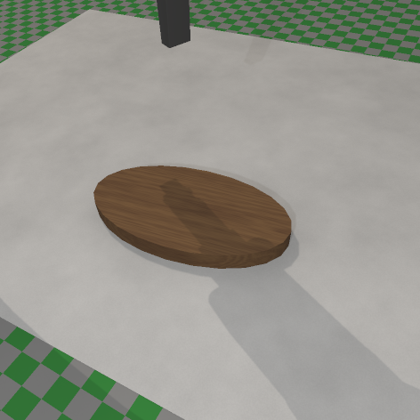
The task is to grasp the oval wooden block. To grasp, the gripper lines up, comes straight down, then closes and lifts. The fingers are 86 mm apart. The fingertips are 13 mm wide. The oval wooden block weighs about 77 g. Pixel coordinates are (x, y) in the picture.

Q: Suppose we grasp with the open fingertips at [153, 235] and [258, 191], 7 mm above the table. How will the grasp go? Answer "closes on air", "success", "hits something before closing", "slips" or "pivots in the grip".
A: hits something before closing
